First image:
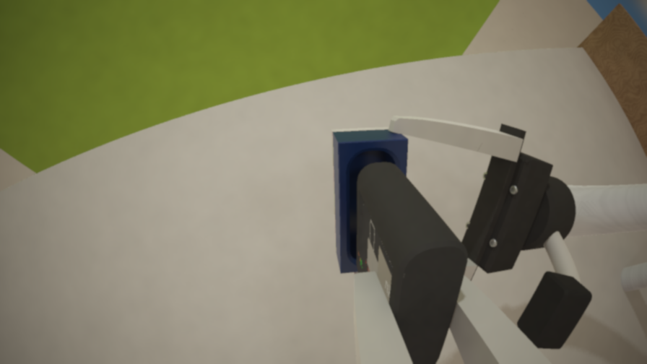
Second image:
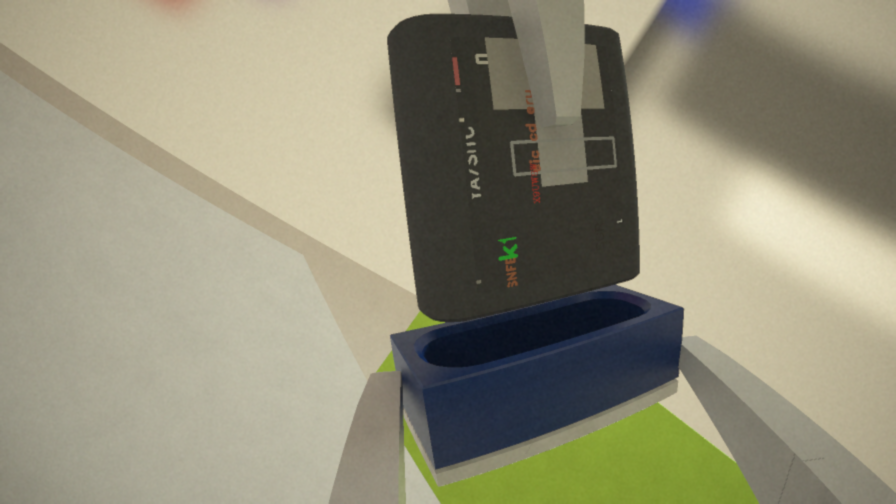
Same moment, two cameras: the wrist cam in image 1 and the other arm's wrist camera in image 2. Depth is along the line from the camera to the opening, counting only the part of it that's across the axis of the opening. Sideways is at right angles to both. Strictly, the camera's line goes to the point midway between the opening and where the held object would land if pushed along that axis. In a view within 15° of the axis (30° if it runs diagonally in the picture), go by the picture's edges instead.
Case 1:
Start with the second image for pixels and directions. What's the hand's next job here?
It's lined up and straight, so slide it straight in.

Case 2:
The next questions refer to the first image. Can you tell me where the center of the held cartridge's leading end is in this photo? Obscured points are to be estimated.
(377, 222)

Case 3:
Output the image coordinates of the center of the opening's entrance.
(372, 212)

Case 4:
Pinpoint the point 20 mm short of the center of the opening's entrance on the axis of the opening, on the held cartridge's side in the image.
(384, 238)

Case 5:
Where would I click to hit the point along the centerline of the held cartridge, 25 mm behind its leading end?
(394, 259)

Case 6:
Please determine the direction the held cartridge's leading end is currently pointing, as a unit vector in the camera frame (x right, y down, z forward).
[-0.07, -0.37, 0.93]

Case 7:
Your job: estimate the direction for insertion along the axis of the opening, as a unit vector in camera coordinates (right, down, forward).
[-0.08, -0.37, 0.92]

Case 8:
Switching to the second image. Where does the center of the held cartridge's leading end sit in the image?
(537, 291)

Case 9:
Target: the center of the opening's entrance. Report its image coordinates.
(541, 323)

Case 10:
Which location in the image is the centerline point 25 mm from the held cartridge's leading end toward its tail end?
(528, 173)

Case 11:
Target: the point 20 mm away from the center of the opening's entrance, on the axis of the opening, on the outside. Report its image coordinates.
(535, 233)

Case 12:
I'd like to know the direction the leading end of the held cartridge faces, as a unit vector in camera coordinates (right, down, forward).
[0.11, 0.98, 0.18]

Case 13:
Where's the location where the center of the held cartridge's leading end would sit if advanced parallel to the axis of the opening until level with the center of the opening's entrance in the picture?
(539, 324)

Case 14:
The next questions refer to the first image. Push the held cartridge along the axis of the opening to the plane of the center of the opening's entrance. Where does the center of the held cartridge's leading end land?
(373, 214)

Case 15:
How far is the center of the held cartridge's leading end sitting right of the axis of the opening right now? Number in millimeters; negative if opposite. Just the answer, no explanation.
+0.1
